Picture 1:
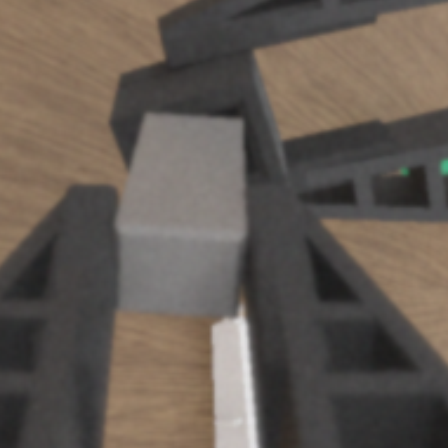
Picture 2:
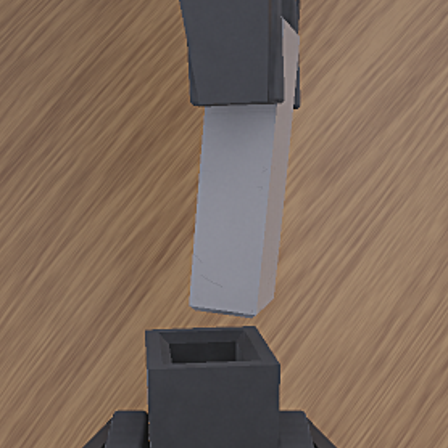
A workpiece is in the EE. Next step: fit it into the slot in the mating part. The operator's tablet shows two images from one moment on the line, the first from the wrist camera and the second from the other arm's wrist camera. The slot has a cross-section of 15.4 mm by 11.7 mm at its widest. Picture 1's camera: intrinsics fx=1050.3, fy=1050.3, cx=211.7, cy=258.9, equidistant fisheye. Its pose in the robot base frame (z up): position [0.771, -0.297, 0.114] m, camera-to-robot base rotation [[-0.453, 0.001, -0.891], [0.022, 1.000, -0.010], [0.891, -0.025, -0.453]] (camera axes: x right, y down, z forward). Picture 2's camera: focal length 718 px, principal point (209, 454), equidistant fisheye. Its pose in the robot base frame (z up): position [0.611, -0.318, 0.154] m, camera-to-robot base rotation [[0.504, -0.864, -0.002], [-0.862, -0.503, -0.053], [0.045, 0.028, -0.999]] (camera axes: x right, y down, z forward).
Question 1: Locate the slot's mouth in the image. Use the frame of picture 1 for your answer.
(200, 157)
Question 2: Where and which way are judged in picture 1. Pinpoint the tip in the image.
(192, 148)
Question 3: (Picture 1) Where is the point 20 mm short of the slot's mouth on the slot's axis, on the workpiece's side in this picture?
(199, 213)
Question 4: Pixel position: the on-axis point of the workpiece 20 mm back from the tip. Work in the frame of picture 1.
(186, 194)
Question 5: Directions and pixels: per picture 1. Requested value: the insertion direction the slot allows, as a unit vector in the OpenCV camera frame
[0.00, -0.48, 0.88]
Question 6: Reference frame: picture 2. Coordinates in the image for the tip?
(232, 306)
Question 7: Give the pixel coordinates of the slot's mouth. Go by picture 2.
(206, 345)
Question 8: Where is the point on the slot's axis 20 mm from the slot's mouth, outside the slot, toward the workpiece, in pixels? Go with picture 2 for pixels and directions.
(205, 223)
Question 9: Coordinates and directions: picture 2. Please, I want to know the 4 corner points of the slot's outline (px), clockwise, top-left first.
(168, 334), (236, 332), (249, 357), (173, 360)
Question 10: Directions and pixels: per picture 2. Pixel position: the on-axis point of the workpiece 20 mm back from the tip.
(244, 183)
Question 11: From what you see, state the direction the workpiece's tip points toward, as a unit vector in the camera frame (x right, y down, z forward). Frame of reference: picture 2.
[-0.08, 0.91, 0.41]
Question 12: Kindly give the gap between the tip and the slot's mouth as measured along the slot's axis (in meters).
0.0064 m
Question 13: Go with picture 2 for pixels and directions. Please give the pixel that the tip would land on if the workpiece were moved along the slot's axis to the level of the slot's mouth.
(232, 344)
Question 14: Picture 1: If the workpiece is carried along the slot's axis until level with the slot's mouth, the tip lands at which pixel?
(192, 132)
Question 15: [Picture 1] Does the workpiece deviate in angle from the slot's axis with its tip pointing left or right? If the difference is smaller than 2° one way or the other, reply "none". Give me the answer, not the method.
none
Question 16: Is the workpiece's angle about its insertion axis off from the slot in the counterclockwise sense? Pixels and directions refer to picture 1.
No.
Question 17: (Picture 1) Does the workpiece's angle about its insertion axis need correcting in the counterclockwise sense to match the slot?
Yes.
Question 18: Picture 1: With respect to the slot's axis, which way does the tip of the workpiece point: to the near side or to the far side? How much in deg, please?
far side, 5°
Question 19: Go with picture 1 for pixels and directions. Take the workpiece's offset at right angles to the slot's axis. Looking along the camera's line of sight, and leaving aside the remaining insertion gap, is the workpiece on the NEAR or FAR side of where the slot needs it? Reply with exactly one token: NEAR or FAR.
NEAR
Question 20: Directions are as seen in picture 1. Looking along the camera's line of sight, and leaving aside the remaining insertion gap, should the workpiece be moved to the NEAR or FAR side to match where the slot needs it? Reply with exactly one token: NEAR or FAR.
FAR
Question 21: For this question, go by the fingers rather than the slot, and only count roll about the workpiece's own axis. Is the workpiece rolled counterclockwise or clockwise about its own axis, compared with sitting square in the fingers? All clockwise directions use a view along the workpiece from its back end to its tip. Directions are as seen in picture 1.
clockwise
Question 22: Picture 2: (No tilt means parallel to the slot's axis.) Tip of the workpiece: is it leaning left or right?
Left.
